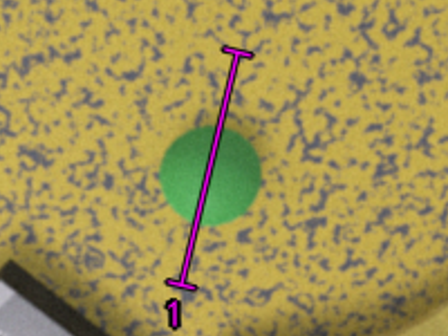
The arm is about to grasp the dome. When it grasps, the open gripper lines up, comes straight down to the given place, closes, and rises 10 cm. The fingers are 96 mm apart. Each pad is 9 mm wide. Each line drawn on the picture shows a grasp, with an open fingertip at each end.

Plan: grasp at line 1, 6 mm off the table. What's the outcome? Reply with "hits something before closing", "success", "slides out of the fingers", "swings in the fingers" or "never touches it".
success
